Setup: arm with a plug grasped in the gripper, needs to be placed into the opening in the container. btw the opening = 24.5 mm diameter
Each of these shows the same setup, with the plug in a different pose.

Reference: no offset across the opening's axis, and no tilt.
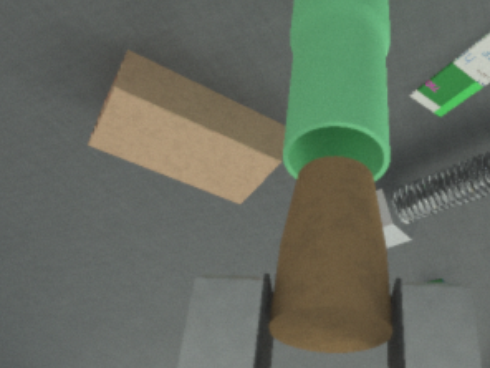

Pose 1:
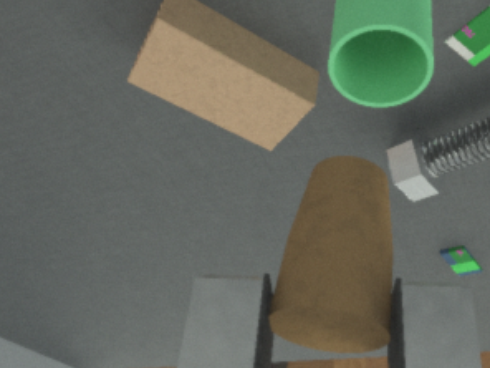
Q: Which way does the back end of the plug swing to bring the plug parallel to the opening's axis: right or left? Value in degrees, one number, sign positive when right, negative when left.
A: 3.1
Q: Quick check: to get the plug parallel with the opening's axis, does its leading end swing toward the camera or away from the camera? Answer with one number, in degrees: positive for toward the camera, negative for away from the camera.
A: -0.6
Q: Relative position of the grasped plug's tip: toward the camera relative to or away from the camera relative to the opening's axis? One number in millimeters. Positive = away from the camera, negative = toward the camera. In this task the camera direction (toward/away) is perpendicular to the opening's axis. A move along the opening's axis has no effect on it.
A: 9.7
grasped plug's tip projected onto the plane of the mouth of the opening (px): (355, 95)
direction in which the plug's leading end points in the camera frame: [0.14, -0.84, 0.53]

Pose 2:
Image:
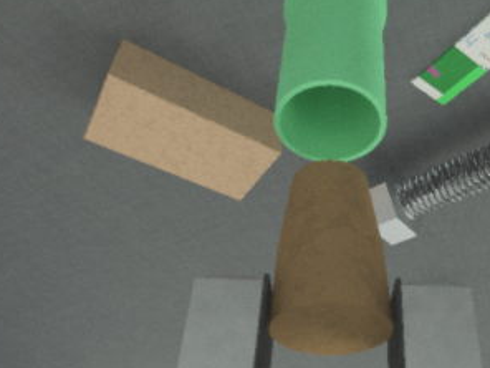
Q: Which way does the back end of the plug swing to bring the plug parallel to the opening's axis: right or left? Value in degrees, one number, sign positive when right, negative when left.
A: -2.3
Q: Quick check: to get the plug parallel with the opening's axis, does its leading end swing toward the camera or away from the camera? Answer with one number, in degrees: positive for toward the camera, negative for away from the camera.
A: 0.7
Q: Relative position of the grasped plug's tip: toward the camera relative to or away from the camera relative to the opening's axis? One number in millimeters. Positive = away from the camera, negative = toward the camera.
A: 11.9
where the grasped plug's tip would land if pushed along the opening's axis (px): (330, 158)
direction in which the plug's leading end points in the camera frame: [0.00, -0.80, 0.60]

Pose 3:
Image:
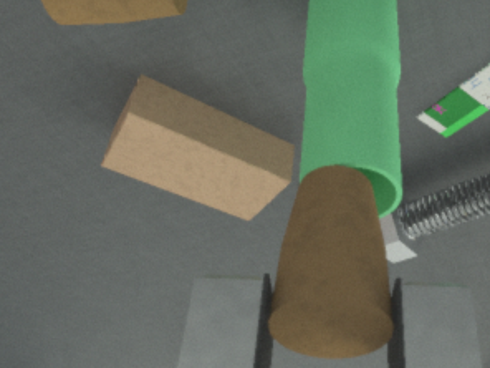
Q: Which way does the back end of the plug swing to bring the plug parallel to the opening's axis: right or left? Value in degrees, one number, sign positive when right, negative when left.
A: 0.0
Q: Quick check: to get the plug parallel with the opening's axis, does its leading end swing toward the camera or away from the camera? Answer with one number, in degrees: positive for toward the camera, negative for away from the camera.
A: 8.4
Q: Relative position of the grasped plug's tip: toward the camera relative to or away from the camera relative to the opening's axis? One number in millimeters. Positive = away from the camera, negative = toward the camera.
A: -4.6
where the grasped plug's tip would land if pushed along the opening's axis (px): (335, 185)
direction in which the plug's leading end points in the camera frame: [0.04, -0.74, 0.67]

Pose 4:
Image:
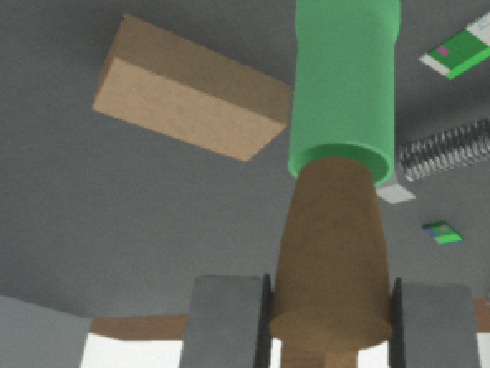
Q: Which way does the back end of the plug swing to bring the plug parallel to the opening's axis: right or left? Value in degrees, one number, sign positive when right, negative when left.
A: -0.7
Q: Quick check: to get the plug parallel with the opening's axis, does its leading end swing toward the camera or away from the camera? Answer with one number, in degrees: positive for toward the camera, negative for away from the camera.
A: 10.5
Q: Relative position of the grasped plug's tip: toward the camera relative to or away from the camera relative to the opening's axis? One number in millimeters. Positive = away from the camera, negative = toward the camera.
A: -2.8
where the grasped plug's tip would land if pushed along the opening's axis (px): (336, 162)
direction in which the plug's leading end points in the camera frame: [0.04, -0.83, 0.56]

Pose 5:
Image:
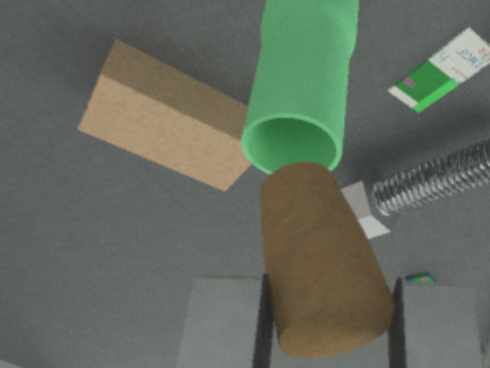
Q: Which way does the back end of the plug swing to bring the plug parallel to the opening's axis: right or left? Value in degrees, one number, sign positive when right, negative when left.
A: -18.6
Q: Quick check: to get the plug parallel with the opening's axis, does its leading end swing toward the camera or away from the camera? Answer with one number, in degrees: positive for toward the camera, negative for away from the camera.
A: 6.7
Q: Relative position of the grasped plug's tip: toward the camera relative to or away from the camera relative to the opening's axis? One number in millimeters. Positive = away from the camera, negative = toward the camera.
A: -3.2
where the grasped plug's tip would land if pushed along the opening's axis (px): (302, 143)
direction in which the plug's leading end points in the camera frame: [-0.25, -0.77, 0.58]

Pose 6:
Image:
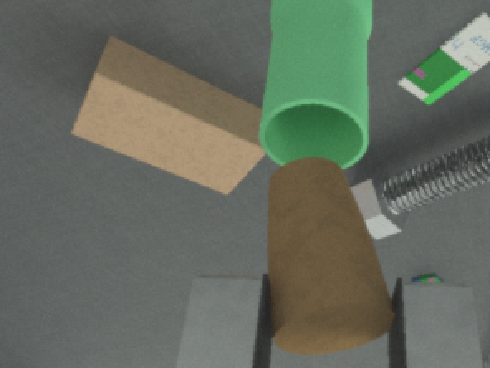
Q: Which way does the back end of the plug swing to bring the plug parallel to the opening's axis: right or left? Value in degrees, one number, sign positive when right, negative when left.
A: -11.9
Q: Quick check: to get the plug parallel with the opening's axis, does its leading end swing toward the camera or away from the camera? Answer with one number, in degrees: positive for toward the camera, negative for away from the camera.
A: 1.0
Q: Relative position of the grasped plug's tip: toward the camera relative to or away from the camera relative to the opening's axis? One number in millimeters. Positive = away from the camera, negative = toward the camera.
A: 5.5
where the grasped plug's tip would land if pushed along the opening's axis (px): (308, 154)
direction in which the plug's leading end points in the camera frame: [-0.17, -0.82, 0.55]

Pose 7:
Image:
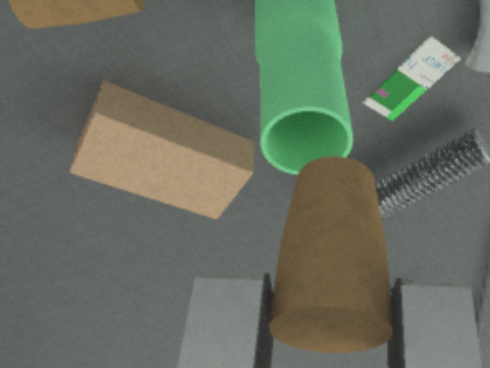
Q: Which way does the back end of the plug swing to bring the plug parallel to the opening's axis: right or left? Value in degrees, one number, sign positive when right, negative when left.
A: 7.2
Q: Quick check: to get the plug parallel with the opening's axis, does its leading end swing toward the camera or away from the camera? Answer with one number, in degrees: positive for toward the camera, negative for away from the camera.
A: -4.2
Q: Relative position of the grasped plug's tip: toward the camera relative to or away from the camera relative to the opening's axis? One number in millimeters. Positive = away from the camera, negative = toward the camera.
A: -10.9
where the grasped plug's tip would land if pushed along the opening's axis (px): (326, 112)
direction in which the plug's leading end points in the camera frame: [0.04, -0.83, 0.56]
